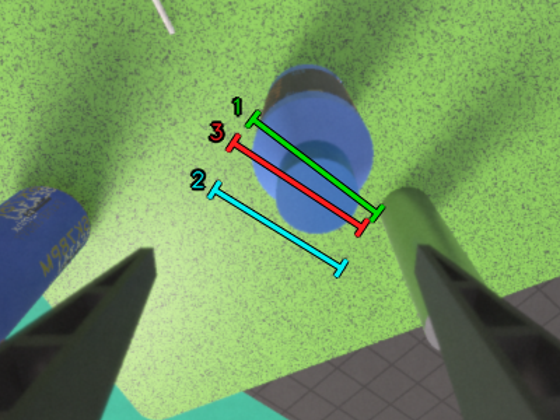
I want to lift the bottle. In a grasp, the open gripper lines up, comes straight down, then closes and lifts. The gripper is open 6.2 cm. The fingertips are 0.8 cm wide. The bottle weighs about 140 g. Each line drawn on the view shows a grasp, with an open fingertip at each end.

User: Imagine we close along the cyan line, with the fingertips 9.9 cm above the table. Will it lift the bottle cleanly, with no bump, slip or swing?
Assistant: No.
